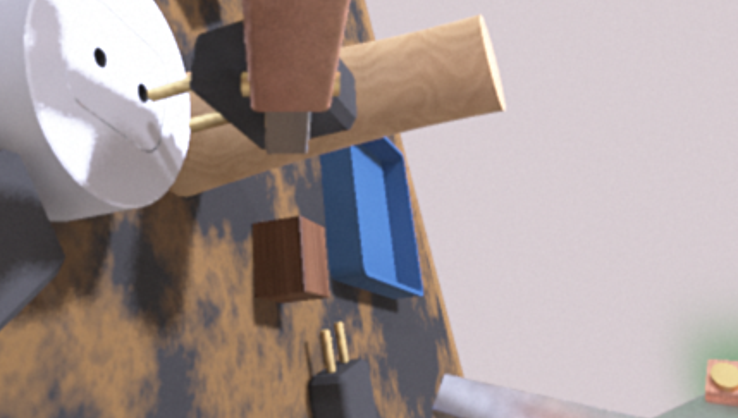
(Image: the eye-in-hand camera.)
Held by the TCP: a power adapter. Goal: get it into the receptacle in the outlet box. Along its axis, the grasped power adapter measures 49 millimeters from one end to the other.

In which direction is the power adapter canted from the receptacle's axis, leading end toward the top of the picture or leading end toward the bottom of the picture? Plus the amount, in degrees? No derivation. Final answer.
1° down

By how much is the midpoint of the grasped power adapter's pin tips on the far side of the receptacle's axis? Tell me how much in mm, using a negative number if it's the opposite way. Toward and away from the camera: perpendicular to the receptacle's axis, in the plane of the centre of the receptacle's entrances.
10.5

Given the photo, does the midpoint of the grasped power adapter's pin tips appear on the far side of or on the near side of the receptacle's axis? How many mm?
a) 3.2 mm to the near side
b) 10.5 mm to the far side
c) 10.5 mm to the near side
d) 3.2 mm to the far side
b

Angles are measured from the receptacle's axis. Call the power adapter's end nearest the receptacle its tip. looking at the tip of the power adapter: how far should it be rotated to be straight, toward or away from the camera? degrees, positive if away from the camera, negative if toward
-2°

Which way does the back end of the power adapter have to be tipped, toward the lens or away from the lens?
Away from the lens
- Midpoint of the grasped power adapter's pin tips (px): [171, 111]
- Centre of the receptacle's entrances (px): [122, 76]
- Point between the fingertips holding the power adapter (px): [285, 92]
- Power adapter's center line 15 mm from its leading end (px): [216, 99]
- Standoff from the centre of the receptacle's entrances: 5.6 mm
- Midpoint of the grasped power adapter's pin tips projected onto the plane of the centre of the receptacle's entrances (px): [155, 115]
